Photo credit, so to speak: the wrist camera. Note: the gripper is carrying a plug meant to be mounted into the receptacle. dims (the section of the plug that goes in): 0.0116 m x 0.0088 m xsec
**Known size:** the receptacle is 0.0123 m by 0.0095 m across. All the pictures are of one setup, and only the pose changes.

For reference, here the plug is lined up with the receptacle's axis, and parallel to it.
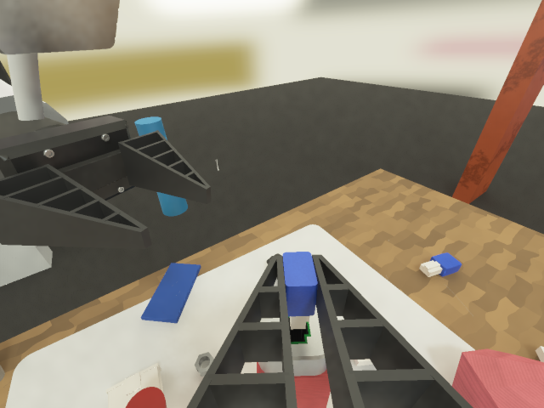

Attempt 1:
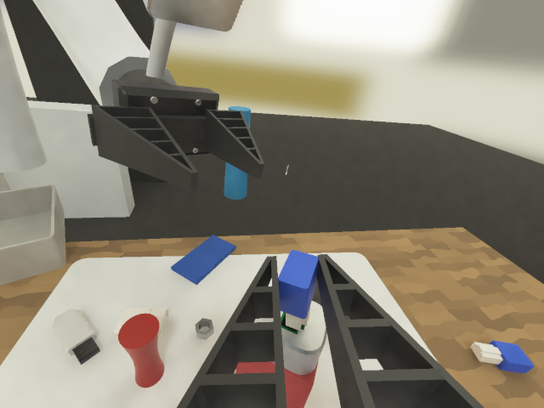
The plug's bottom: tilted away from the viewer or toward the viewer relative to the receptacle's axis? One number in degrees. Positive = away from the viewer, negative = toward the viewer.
7

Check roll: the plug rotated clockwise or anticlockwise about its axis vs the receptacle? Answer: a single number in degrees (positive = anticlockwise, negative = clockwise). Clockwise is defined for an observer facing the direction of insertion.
-1

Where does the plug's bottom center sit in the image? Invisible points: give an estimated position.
[296, 317]

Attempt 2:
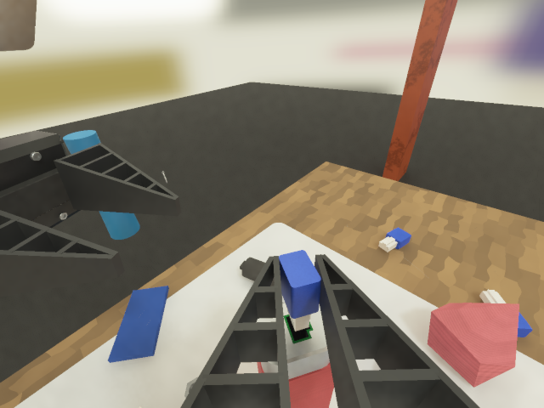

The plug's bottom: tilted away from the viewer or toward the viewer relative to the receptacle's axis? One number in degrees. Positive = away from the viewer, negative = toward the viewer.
0

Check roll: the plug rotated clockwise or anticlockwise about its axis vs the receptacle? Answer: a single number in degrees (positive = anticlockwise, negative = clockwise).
0

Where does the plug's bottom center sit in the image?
[297, 317]

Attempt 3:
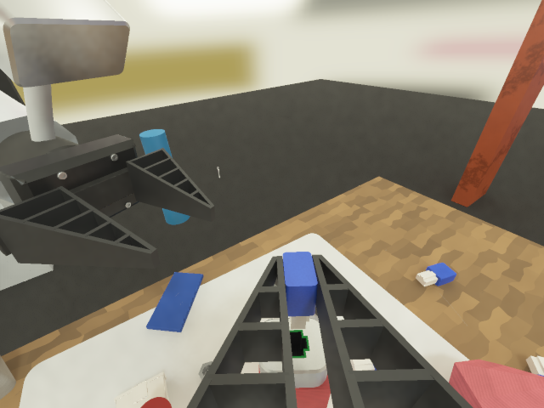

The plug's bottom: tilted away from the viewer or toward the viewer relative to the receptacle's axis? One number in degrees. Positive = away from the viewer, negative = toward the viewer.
0

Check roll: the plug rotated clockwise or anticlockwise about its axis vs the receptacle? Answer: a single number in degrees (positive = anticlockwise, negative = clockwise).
0

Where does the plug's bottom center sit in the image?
[296, 317]

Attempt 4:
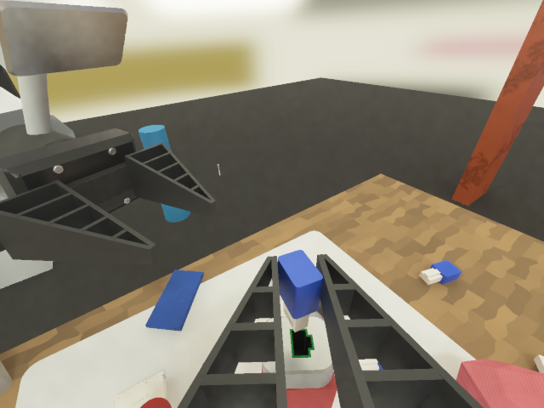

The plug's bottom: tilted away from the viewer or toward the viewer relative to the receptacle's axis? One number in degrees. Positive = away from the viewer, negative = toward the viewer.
-2

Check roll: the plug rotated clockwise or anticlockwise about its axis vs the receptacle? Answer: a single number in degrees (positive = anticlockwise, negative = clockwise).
22

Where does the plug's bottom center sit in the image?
[295, 318]

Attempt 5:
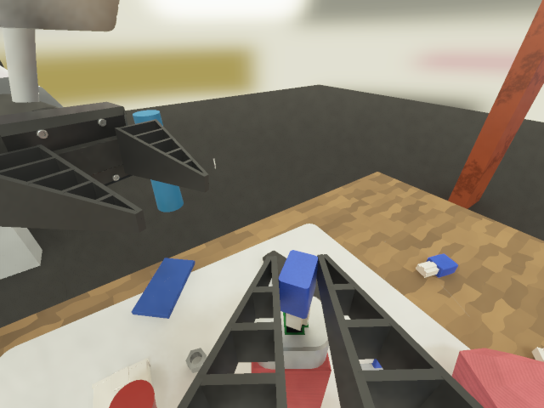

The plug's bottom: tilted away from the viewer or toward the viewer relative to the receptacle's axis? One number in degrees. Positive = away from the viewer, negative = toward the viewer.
1

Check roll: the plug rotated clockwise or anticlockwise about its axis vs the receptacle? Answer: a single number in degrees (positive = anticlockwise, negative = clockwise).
-22

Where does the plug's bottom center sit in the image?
[296, 317]

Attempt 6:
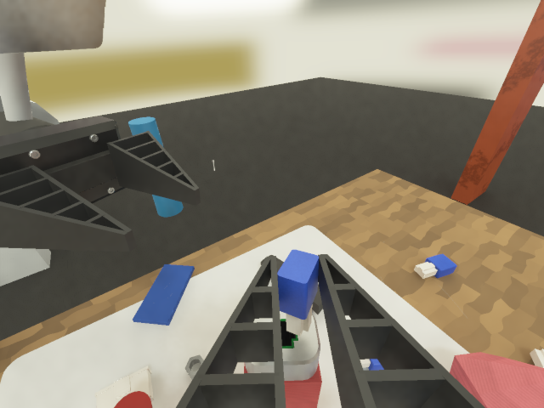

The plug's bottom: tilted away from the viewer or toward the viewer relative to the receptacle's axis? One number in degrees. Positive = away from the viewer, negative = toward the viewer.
-7

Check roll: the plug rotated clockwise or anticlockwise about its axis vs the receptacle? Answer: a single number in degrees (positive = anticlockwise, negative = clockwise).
-27

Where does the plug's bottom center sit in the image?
[297, 323]

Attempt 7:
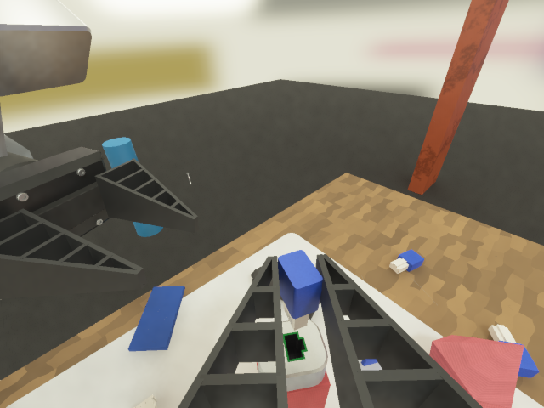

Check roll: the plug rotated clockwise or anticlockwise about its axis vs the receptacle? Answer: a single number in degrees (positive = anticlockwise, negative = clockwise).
12

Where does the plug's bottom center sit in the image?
[294, 316]
